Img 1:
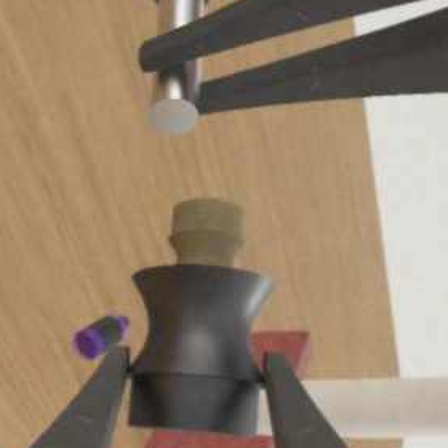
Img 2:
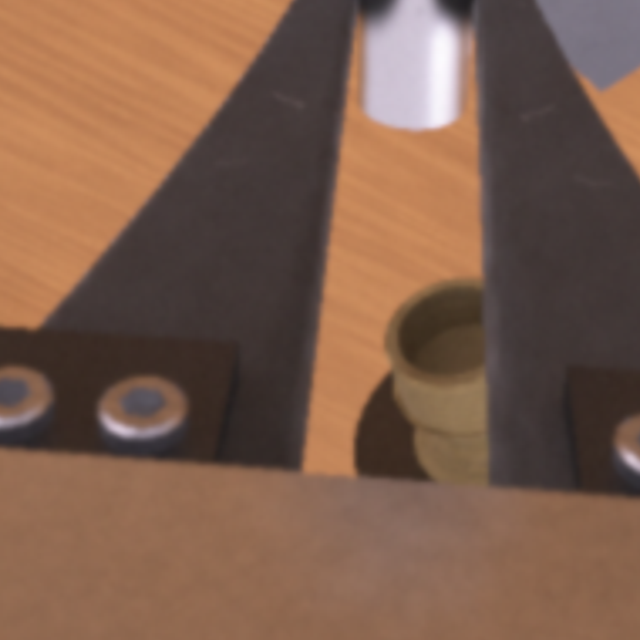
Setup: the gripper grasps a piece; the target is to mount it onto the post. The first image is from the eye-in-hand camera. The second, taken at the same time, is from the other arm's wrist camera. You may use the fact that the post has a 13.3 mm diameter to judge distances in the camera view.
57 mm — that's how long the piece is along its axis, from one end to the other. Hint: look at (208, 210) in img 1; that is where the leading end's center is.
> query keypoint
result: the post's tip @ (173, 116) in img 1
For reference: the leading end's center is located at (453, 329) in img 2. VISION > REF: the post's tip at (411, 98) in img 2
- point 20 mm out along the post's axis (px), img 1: (169, 176)
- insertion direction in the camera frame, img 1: [0.08, -0.91, 0.40]
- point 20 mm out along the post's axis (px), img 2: (405, 233)
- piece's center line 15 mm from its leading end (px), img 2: (480, 409)
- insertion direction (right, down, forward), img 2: [-0.01, -0.88, -0.47]
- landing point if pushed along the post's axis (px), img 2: (466, 141)
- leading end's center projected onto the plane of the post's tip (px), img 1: (211, 126)

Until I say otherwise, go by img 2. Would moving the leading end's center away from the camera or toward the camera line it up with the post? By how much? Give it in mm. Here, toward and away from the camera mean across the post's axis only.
away, 9 mm

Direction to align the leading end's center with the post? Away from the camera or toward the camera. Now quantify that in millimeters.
away, 9 mm

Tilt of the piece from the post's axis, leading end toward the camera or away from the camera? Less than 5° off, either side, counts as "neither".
toward

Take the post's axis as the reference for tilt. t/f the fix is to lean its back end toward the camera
true

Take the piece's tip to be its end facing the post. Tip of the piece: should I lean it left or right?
Right.

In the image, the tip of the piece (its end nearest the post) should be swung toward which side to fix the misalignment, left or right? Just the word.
right

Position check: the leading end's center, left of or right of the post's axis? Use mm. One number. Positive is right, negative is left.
+7

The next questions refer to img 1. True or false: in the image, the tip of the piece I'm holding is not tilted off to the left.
True

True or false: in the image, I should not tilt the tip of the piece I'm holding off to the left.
False
